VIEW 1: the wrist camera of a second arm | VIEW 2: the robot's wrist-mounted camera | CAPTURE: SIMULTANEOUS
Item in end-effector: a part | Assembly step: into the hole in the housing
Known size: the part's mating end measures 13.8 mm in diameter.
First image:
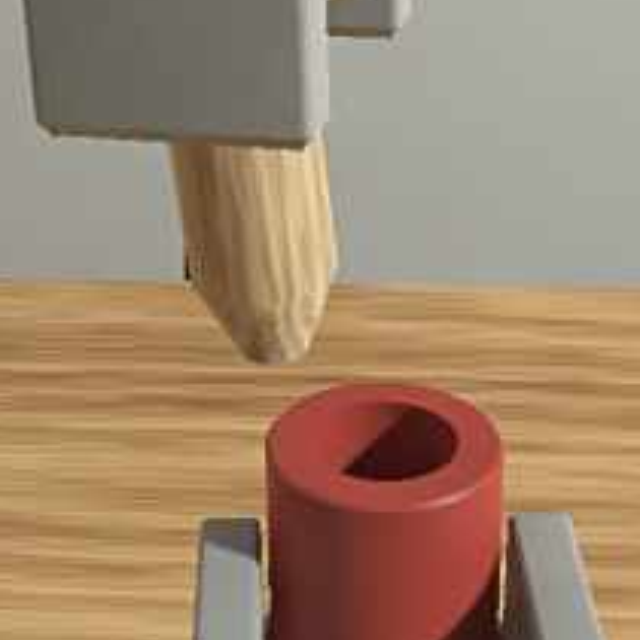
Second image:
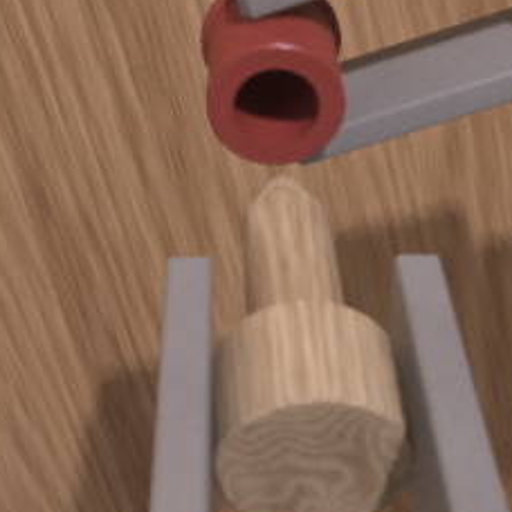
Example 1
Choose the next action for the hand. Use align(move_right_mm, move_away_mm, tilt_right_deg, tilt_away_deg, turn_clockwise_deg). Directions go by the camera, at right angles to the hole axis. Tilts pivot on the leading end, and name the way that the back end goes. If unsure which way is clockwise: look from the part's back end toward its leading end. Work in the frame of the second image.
align(0.3, -10.4, -2, -6, 0)
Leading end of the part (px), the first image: (275, 347)
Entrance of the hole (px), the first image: (383, 439)
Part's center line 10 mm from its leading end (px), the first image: (261, 253)
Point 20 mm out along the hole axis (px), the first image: (383, 248)
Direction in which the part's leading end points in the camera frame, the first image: [0.14, 0.93, 0.34]
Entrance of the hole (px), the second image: (276, 107)
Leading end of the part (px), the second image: (281, 191)
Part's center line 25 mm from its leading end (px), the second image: (295, 307)
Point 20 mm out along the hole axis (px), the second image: (281, 175)
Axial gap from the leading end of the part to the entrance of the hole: 8.6 mm
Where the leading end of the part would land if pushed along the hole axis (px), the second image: (278, 161)
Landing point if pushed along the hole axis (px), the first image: (278, 427)
